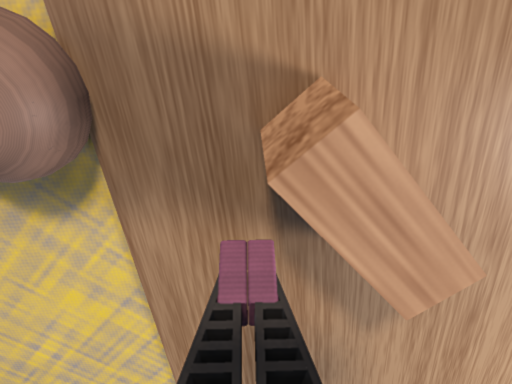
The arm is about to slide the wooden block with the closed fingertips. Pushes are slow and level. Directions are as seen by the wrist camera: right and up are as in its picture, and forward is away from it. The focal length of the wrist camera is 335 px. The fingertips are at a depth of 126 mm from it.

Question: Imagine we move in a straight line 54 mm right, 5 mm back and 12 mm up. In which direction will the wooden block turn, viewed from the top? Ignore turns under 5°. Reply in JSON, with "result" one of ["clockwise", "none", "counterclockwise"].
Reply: {"result": "counterclockwise"}

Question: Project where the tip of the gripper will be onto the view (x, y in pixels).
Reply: [396, 223]

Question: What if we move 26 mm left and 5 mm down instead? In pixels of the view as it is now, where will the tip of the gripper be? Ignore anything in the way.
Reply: [177, 267]

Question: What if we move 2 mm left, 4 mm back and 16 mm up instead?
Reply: [240, 213]

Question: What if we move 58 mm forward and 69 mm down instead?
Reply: [250, 359]
